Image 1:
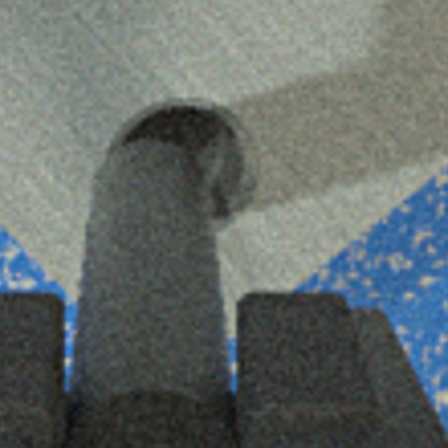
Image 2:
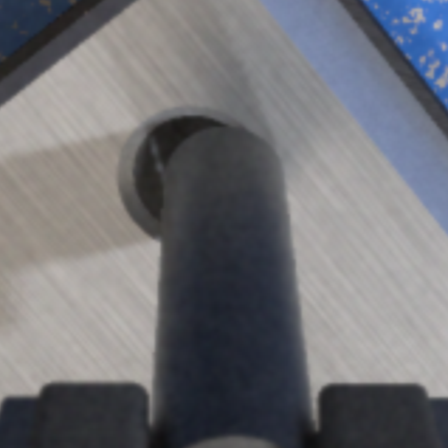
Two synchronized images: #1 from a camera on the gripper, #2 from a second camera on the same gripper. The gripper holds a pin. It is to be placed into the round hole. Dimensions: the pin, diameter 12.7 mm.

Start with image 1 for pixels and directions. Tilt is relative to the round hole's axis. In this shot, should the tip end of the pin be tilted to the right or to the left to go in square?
It should be tilted to the left.
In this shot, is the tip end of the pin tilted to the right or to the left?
It's tilted to the right.
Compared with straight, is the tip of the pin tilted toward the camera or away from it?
The tip is tilted 6.2° away from the camera.
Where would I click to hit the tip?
(150, 198)
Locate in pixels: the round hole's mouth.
(182, 171)
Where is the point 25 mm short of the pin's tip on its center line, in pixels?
(150, 293)
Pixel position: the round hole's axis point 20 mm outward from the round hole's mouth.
(212, 253)
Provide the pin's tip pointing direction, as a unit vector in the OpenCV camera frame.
[0.00, -0.21, 0.98]
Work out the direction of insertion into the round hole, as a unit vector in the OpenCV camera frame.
[-0.12, -0.28, 0.95]
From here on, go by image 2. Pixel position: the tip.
(224, 182)
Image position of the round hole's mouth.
(193, 179)
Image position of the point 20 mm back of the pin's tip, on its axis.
(227, 269)
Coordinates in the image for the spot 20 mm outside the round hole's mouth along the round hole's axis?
(165, 250)
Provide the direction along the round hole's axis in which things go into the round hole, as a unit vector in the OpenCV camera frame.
[0.12, -0.30, 0.95]
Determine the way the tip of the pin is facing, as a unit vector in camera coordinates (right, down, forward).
[0.00, -0.37, 0.93]
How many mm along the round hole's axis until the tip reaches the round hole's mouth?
3.7 mm
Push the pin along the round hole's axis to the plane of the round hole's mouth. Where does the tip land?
(228, 170)
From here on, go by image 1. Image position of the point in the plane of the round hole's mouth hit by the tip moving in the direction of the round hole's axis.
(146, 184)
